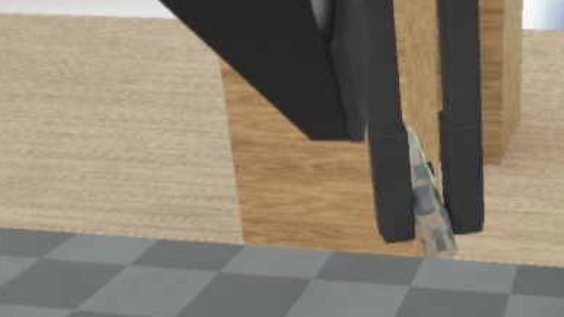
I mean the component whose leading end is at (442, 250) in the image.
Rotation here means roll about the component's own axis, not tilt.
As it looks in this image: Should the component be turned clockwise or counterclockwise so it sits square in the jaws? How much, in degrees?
clockwise, 10 degrees
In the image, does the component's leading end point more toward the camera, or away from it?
toward
